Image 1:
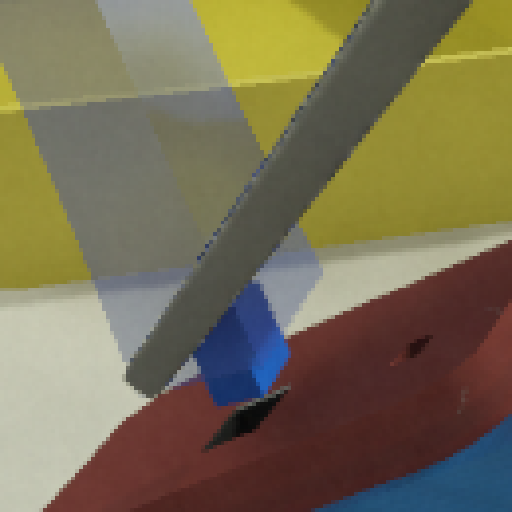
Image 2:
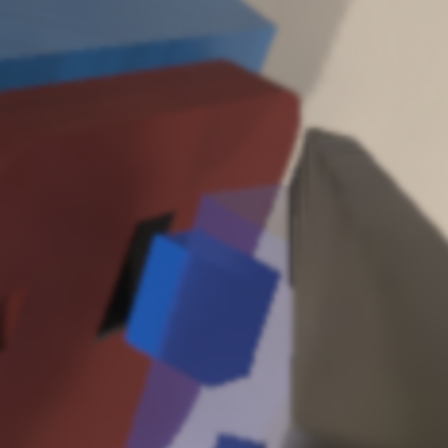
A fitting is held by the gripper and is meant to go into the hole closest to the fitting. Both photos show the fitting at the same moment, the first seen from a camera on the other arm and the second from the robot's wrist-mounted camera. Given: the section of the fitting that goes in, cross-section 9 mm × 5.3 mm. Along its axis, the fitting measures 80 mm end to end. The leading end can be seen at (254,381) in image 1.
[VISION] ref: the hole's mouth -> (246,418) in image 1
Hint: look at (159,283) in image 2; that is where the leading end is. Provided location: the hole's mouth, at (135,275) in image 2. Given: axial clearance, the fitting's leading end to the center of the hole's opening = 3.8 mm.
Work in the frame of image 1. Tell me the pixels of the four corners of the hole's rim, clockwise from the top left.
(238,407), (289,385), (254,429), (202,451)
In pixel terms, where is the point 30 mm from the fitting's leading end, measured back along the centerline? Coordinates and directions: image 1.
(134,114)
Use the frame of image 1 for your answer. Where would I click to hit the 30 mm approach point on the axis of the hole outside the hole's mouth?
(96,166)
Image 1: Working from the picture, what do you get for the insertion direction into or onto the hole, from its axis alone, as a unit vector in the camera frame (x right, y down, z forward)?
[0.51, 0.85, 0.14]
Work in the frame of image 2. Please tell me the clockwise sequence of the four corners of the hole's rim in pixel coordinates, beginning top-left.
(137,224), (174,213), (133,323), (95,339)
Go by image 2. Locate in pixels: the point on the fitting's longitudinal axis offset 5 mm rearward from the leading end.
(209,310)
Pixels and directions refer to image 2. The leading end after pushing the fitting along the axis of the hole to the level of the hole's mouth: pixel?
(119,262)
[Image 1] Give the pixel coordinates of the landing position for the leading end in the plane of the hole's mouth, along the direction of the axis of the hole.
(273,413)
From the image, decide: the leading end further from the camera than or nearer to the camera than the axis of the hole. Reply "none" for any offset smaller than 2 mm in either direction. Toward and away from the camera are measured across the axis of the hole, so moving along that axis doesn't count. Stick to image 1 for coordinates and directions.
nearer
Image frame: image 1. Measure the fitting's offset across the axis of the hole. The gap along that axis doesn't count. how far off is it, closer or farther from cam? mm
closer, 4 mm
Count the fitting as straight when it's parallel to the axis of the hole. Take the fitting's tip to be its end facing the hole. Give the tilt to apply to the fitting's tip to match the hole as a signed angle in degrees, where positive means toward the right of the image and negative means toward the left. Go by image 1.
+6°
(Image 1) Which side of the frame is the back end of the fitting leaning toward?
Right
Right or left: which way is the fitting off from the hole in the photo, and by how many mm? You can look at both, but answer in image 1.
Right, 3 mm
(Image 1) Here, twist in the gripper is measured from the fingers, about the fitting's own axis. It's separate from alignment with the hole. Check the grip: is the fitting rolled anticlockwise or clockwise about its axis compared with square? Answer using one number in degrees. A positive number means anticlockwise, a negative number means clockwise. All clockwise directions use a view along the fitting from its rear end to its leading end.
-4
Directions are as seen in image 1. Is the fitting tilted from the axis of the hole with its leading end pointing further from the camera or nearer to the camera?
further
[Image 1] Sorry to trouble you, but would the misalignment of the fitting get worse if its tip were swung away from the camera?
Yes
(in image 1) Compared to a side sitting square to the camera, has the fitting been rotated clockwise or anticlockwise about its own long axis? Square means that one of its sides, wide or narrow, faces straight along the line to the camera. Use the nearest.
clockwise
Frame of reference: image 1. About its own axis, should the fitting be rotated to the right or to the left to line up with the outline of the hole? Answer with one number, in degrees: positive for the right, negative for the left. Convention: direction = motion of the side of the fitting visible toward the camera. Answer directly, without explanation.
-1
